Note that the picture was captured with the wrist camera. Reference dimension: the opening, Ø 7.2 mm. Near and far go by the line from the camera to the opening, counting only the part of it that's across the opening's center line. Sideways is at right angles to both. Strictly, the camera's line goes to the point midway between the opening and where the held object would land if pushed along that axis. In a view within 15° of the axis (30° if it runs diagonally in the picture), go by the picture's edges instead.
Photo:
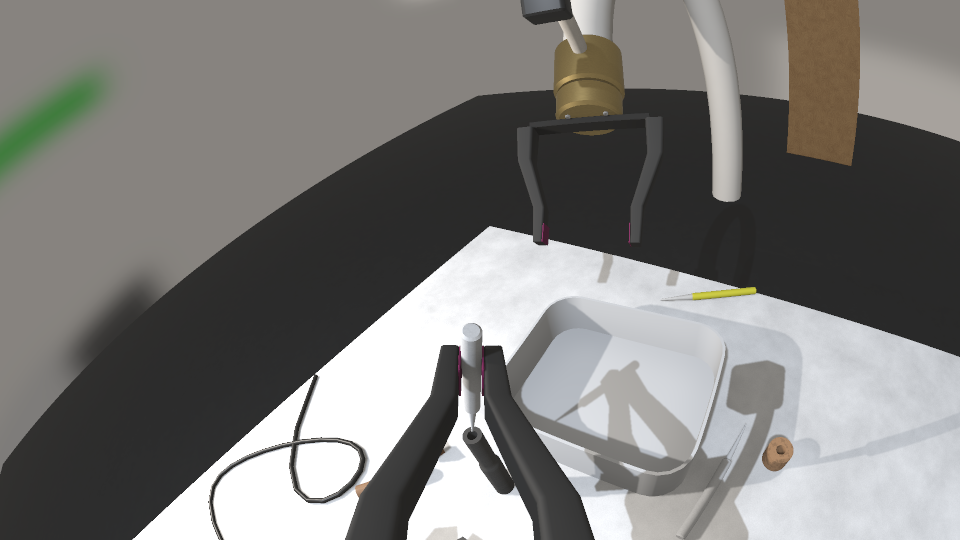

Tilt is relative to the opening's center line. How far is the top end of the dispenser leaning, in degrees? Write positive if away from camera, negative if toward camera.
-17°
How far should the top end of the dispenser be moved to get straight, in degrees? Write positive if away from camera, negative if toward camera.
+17°
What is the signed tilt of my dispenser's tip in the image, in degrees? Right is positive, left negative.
-10°
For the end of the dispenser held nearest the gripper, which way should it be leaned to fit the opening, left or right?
left
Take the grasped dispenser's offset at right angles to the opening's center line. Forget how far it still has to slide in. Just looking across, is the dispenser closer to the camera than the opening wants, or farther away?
closer
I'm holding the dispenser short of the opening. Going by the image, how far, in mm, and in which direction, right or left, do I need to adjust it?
1.7 mm, left
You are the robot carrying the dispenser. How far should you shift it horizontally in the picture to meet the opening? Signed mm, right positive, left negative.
-1.7 mm
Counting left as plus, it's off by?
-1.7 mm
